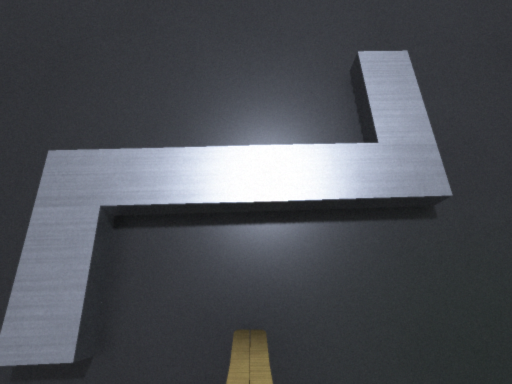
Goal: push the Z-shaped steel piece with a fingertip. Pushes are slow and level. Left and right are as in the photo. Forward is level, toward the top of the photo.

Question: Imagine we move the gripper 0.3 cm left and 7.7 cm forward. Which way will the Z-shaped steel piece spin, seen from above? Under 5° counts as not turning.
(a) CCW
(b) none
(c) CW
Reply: b

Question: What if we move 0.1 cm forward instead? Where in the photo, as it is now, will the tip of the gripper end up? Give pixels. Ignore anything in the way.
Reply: (250, 329)

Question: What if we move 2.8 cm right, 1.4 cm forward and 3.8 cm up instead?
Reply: (381, 273)
